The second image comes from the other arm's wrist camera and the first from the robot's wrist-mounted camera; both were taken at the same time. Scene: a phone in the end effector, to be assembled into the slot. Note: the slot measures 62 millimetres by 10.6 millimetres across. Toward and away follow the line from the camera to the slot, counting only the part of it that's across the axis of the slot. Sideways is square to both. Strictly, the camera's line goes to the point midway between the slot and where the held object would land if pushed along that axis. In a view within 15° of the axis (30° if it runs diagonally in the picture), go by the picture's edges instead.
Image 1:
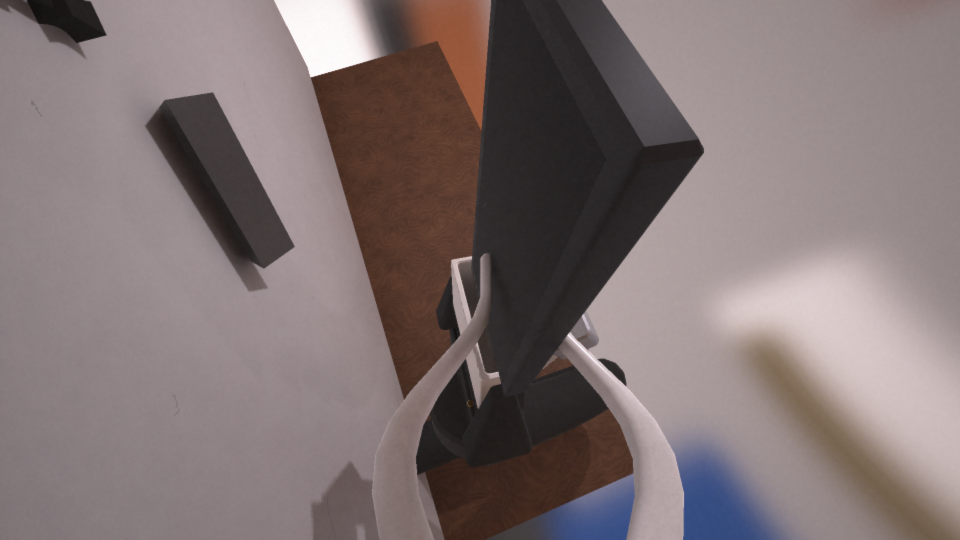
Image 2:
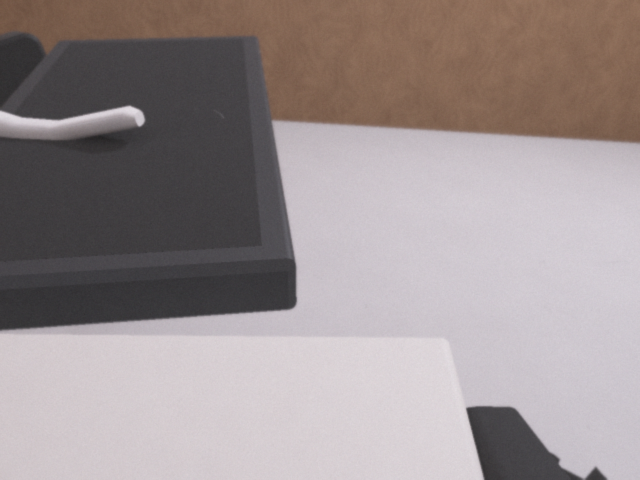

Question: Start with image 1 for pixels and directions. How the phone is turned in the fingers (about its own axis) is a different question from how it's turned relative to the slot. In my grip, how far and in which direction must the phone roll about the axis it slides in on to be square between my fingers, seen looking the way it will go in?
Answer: 13.4° clockwise
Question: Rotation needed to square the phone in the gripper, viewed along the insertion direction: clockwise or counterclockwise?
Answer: Clockwise
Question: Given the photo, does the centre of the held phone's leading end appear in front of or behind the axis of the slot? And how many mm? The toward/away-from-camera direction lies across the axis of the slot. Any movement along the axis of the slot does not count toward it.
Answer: 13.2 mm in front
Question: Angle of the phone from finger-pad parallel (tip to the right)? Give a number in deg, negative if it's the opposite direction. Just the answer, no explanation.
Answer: -3.2
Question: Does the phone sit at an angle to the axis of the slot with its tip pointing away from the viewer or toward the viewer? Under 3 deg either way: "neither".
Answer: Away
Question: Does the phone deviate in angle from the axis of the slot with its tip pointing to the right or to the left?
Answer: Left
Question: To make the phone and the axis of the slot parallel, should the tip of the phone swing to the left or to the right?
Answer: Right
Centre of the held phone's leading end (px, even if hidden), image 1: (496, 324)
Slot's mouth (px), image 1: (480, 310)
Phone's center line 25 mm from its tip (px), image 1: (502, 300)
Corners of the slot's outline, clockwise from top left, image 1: (456, 262), (476, 259), (509, 368), (485, 373)
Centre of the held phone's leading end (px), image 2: (80, 304)
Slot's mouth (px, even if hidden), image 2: (172, 383)
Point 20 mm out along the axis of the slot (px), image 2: (199, 289)
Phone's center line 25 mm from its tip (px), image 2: (109, 216)
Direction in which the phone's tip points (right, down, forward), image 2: [0.12, 0.53, -0.84]
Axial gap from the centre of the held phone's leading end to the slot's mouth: 12.1 mm
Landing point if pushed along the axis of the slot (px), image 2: (48, 364)
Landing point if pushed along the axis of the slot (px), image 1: (494, 337)
